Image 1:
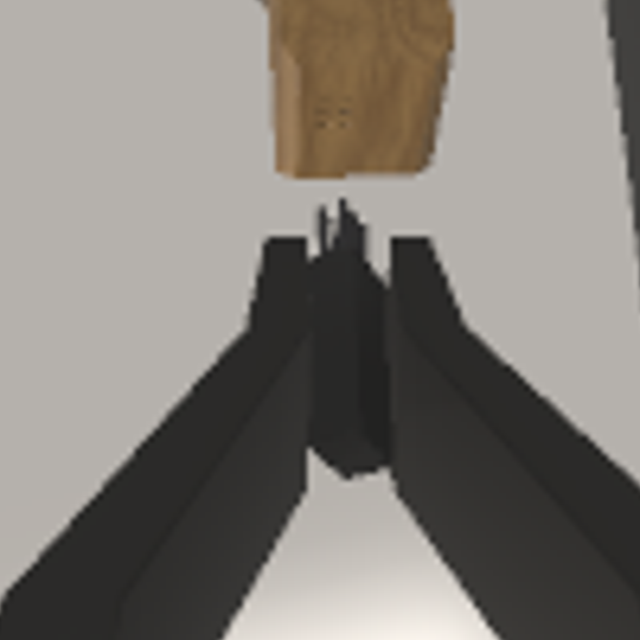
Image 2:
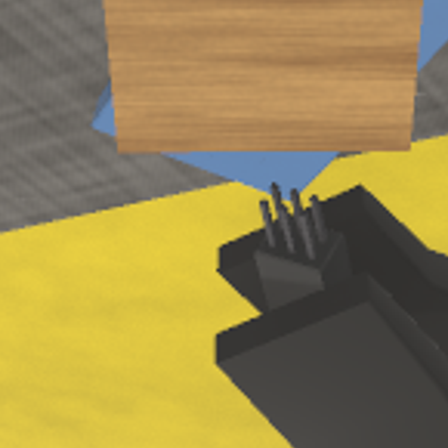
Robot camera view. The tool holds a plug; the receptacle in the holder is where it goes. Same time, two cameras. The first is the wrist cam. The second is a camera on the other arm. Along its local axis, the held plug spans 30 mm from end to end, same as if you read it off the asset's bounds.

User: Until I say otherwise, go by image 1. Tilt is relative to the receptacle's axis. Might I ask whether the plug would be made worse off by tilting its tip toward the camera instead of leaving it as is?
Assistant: No
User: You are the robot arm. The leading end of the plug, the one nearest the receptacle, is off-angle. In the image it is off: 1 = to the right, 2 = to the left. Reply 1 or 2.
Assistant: 1
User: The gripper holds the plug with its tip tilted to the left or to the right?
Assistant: The tip is tilted to the right.
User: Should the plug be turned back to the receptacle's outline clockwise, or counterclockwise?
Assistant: clockwise
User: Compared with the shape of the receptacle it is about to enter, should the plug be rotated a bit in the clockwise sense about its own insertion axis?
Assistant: Yes
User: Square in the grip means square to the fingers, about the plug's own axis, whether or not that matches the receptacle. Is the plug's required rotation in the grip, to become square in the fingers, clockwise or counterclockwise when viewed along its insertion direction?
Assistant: Clockwise
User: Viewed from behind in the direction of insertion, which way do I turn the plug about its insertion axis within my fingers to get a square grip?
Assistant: Clockwise
